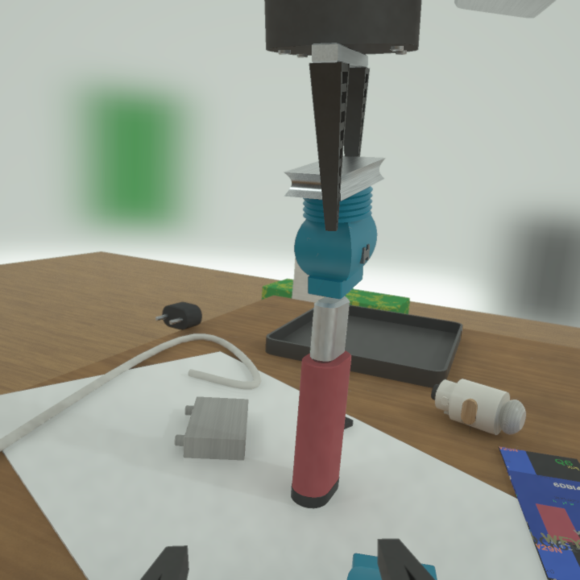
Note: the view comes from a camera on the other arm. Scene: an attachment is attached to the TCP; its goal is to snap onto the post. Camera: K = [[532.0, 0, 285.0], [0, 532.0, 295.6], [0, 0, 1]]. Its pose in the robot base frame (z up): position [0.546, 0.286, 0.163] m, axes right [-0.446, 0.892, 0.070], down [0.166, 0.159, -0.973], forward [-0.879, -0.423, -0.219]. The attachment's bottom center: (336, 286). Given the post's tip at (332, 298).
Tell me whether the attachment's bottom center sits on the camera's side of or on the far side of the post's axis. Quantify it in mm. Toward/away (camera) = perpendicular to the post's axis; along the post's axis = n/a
Unclear from this view: somewhere between 2.0 mm to the far side and 12.0 mm to the far side. I'd look again from closer, or from another side.
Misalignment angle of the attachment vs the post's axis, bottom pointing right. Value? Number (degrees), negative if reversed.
4
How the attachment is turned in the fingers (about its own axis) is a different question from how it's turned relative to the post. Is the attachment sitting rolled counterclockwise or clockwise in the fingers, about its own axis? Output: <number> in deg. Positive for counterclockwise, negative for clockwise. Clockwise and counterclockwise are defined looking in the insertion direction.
-14
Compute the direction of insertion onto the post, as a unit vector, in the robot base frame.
[0.00, 0.00, -1.00]
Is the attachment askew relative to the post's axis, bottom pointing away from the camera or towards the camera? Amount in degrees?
Away, 10 degrees
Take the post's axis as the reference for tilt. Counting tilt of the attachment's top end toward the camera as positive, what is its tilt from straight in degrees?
10°
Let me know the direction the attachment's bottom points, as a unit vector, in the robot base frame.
[-0.18, 0.01, -0.98]
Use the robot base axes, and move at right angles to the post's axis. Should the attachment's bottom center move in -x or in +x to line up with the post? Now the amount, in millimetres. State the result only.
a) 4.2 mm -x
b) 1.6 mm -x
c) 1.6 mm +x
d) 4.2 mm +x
d
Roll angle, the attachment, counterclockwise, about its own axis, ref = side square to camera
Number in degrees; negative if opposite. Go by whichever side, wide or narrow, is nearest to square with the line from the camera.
-22
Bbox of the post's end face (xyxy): [318, 294, 345, 303]
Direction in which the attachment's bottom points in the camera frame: [0.02, 0.93, 0.37]
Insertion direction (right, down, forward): [-0.07, 0.97, 0.22]
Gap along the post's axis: 5.6 mm
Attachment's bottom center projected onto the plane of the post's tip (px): (335, 297)
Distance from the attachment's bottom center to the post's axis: 4.2 mm
